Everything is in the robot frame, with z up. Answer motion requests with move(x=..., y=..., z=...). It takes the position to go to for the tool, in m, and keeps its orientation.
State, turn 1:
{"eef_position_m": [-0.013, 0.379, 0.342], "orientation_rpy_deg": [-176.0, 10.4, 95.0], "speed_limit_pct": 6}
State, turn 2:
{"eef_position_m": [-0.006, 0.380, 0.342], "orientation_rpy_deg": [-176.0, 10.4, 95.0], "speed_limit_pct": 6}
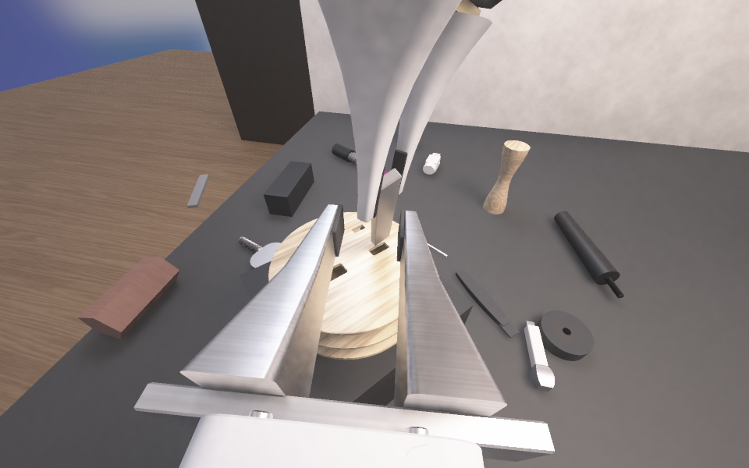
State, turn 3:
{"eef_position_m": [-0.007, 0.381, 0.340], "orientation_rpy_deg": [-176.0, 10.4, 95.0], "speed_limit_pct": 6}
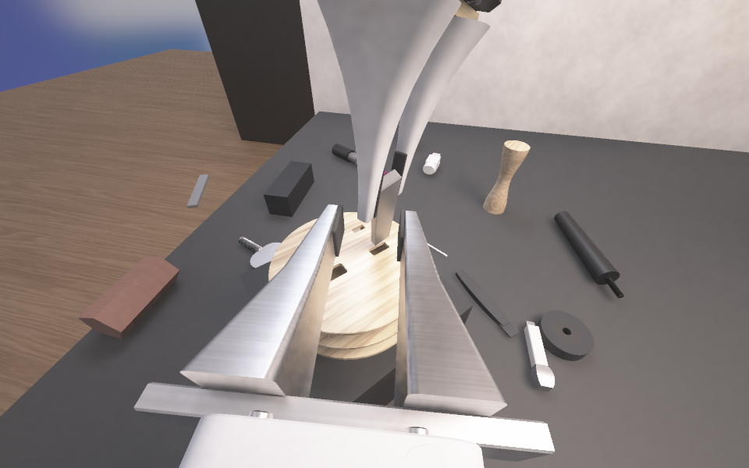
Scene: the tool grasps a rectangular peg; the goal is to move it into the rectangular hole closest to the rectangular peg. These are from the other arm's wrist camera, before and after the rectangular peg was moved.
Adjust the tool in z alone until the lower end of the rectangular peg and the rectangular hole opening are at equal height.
move(x=-0.007, y=0.381, z=0.335)
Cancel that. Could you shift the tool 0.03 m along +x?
move(x=0.023, y=0.381, z=0.340)
